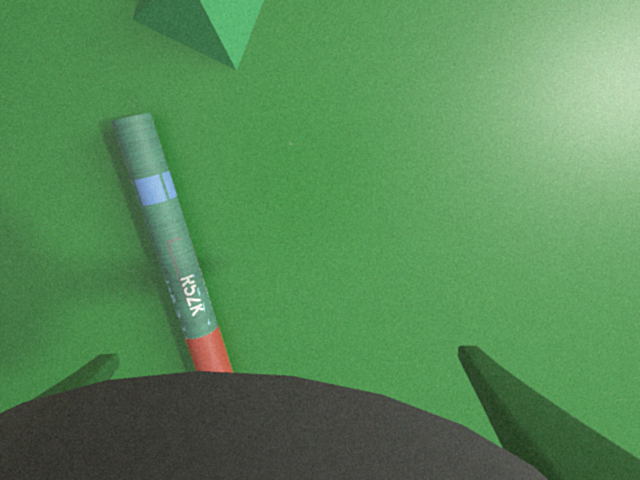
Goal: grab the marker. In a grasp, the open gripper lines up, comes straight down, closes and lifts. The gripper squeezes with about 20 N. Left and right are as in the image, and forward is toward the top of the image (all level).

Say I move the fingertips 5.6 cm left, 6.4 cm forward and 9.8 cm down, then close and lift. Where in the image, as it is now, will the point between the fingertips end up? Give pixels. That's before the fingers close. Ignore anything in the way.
(167, 97)

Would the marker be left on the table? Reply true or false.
true
